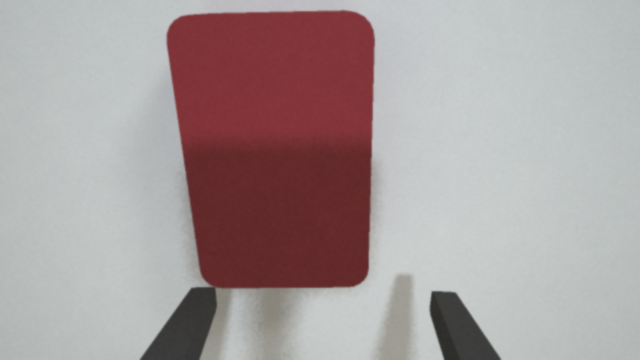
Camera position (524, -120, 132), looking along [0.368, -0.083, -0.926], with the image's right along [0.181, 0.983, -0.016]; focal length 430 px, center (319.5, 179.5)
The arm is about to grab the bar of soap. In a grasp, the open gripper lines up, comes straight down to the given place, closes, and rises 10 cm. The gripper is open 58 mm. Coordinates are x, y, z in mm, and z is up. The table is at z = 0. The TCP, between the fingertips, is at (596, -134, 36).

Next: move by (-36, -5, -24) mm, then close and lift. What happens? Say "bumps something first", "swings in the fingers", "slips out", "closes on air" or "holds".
holds
